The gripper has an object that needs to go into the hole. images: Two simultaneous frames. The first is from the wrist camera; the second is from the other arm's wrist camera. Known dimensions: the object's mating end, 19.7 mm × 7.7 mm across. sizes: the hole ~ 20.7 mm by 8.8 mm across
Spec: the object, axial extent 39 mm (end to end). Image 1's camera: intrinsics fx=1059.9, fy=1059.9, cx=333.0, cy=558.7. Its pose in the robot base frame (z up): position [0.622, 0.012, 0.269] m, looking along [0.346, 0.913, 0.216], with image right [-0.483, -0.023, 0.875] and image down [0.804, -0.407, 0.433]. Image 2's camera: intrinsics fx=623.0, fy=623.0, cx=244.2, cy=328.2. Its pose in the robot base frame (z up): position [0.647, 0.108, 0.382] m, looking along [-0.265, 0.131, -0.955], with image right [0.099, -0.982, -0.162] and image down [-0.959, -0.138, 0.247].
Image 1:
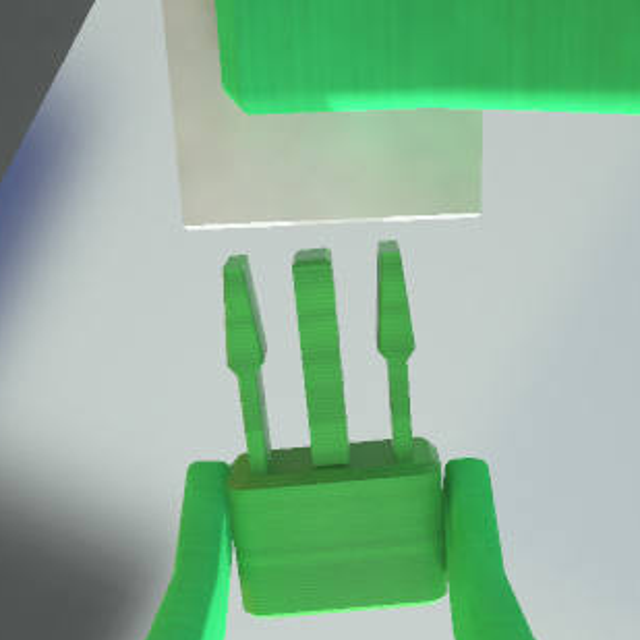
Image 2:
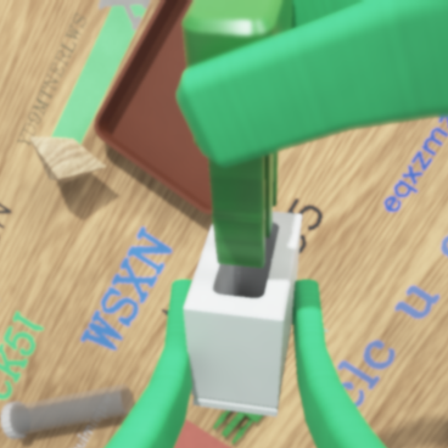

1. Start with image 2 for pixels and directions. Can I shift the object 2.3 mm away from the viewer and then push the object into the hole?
Not yet. That move goes the wrong way. Tilt the object's back end 3° away from the viewer, pivoting on its leading end. Move the object 2.3 mm toward the viewer. Then push it straight in.
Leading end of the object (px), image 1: (311, 254)
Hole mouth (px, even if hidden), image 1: (332, 214)
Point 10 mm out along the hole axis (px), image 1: (336, 314)
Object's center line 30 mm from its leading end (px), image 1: (338, 522)
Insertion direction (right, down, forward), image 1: [-0.04, -0.91, -0.41]
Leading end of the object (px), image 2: (248, 230)
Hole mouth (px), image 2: (247, 256)
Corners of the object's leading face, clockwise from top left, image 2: (235, 196), (277, 200), (263, 268), (216, 263)
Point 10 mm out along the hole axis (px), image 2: (247, 207)
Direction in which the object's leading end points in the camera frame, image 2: [0.03, 0.66, 0.75]
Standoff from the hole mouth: 3.8 mm
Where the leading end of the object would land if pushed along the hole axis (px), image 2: (248, 247)
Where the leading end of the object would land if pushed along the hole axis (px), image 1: (309, 215)
